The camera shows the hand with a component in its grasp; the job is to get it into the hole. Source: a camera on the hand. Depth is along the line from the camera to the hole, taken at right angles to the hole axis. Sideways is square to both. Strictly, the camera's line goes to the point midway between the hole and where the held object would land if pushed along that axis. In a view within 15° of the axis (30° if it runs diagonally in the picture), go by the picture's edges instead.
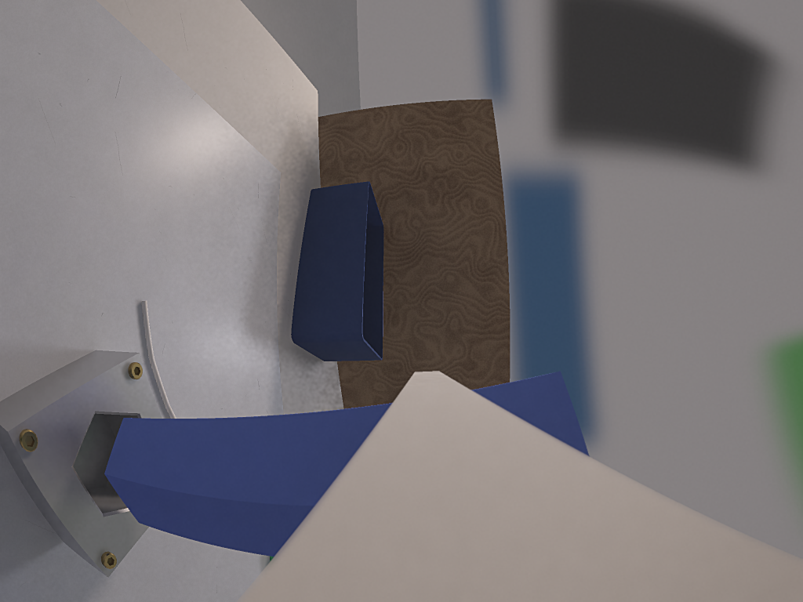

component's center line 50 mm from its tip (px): [260, 480]
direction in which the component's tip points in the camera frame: [-0.97, 0.19, 0.12]
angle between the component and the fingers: 86 degrees
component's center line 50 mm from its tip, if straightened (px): [268, 498]
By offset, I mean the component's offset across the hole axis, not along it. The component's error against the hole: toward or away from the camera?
Away
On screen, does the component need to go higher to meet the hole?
No
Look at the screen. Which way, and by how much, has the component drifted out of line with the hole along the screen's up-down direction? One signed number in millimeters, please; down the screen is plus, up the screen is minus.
-2.5 mm
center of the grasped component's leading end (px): [151, 468]
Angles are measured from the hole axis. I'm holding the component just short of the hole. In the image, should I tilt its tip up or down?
Up
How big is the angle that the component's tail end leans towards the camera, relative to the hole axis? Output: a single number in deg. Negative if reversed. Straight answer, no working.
6
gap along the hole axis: 17.6 mm
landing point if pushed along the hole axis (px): [124, 458]
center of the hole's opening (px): [119, 463]
